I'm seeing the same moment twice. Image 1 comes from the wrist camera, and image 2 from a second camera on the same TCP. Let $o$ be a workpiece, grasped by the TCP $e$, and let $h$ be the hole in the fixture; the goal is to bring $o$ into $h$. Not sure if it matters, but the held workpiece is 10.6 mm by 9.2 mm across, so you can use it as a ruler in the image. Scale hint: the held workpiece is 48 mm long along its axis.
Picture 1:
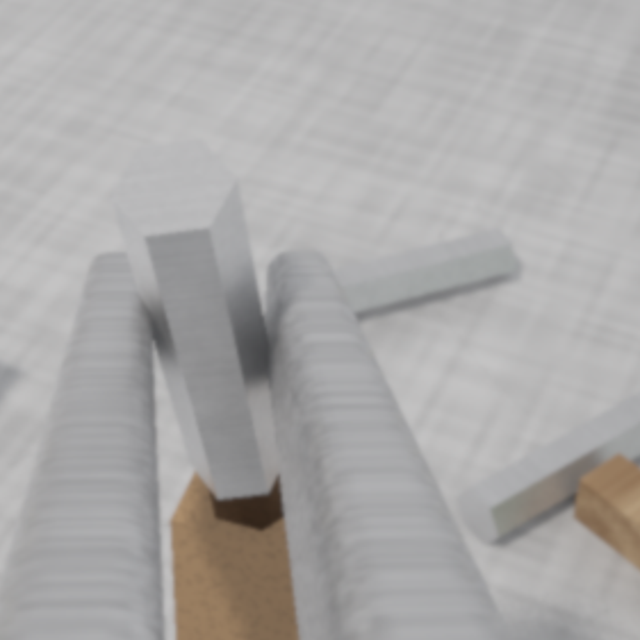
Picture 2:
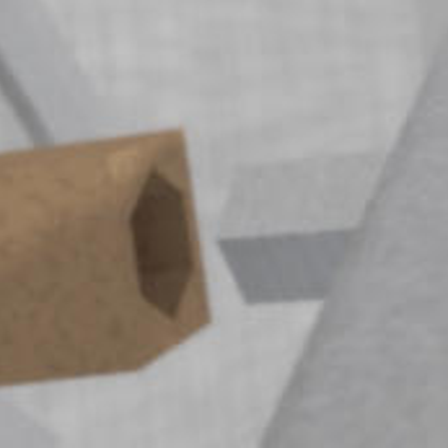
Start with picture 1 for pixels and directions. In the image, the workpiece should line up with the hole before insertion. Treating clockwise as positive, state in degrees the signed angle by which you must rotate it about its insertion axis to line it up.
+23°
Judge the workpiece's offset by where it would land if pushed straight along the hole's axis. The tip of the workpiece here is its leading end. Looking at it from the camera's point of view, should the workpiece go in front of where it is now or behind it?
behind
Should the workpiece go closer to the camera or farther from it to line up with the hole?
Farther
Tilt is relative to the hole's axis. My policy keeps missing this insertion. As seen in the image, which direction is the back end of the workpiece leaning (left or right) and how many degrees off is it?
Left, 6 degrees
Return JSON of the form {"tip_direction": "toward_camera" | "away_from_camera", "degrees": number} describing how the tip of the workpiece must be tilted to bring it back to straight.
{"tip_direction": "toward_camera", "degrees": 16}
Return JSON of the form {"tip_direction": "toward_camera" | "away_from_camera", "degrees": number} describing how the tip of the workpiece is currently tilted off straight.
{"tip_direction": "away_from_camera", "degrees": 16}
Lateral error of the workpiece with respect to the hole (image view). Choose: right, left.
Left
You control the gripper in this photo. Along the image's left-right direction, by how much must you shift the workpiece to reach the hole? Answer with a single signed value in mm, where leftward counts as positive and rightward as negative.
-1.4 mm
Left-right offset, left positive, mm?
1.4 mm
